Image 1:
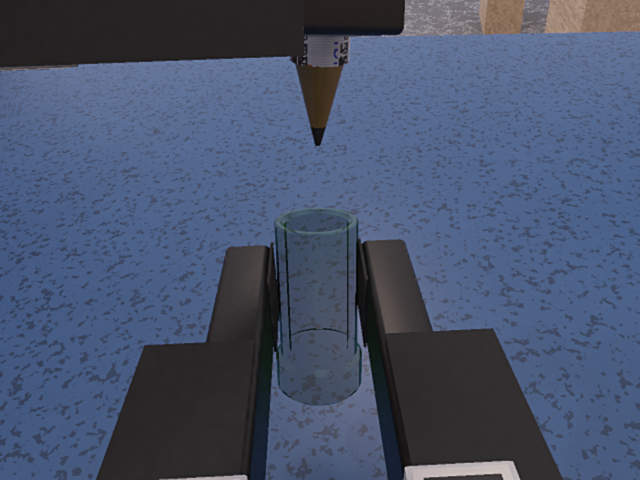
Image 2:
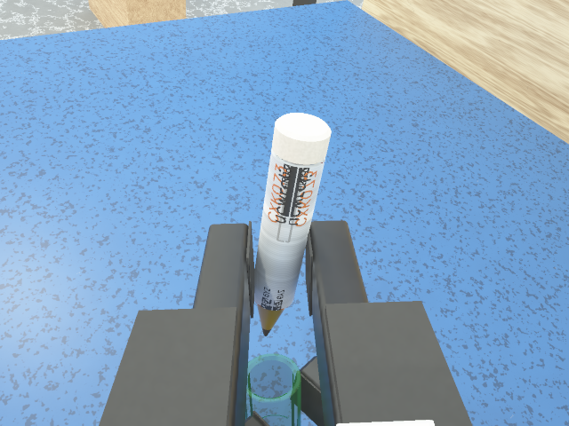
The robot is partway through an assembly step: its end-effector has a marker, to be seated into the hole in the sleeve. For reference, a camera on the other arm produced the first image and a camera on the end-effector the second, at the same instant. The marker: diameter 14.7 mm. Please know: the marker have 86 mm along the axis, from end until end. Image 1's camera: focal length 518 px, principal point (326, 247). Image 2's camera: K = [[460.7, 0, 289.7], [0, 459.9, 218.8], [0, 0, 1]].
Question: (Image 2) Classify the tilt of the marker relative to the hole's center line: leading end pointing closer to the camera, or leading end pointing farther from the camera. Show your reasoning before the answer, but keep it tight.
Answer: If it were straight, the marker would be seen about 44° from end-on
It's seen about 38° from end-on
Its tail end leans 44 - 38 = 6° closer to the camera, so its leading end points farther from the camera
Answer: farther

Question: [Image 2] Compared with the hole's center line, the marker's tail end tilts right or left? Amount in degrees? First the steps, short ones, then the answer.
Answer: Leading end at (265, 334)
50 mm back along its center line: (284, 231)
If it were straight, that would be at (259, 220)
The difference has a component of 24.2 px right
At about 3.24 px/mm, that's 24.2 / 3.24 = 7.5 mm
Its tail end leans asin(7.5 / 50) = 9° that way, so its leading end points left
Answer: right, 9 degrees

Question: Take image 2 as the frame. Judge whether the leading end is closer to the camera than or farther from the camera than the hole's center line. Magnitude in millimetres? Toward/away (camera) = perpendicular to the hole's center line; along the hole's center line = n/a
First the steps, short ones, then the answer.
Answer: Image 2: leading end at (265, 334), hole at (270, 376)
Image 1: leading end at (317, 145), hole at (316, 219)
Let g be the gap along the axis, d the offset away from image 2's camera, and s the offset to the right in image 2
s ≈ -1.1 mm
In image 2 it looks 14.7 mm out along the axis: 0.63 g + 0.78 d = 14.7
In image 1 it looks 20.1 mm out along the axis: 0.95 g + 0.24 d - 0.21 s = 20.1
Solving: g = 20.3 mm, d = 2.5 mm
Answer: farther, 2.5 mm
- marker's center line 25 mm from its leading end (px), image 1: (319, 48)
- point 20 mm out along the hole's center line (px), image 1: (315, 148)
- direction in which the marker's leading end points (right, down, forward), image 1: [-0.03, 0.85, 0.53]
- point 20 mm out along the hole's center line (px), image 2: (268, 340)
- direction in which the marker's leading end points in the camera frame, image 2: [-0.15, 0.78, 0.61]
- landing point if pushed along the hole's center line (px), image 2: (267, 371)
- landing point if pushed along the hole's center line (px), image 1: (319, 216)

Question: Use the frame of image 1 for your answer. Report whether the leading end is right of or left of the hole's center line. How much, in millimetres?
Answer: right, 0.8 mm

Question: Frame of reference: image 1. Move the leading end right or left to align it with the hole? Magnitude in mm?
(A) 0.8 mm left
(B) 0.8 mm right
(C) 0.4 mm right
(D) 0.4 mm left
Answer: A
